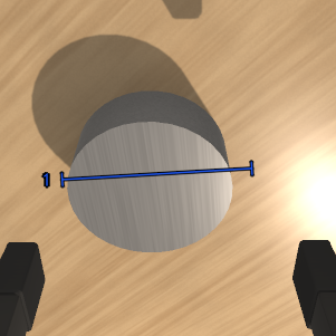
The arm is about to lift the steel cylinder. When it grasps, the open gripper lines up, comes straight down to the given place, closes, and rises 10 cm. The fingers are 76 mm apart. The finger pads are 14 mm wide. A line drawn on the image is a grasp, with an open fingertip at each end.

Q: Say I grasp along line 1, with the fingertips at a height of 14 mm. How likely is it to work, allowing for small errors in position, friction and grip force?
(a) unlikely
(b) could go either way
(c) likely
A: c
